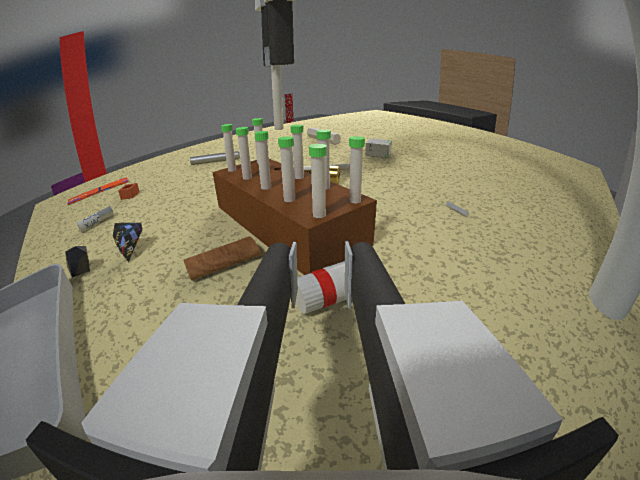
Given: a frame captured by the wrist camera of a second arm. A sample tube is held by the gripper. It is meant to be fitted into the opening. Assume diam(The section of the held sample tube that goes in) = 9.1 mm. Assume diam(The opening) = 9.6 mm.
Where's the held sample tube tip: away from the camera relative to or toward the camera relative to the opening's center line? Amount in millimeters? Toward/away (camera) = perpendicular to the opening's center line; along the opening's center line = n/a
Unclear from this view: somewhere between 6 mm toward and 9 mm away. I'd look again from closer, or from another side.
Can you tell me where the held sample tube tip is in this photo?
[279, 129]
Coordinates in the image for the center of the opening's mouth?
[278, 168]
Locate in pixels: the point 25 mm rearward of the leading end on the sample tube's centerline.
[277, 104]
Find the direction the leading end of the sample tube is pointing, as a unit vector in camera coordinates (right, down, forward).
[0.02, 0.86, 0.51]
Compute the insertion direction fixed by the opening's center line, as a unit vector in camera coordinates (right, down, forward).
[0.02, 0.85, 0.53]
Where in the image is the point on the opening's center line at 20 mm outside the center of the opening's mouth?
[277, 150]
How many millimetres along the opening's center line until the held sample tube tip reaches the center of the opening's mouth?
42 mm
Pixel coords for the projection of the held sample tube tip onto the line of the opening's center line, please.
[275, 129]
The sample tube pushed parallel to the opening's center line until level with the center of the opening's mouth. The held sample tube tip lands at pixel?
[281, 168]
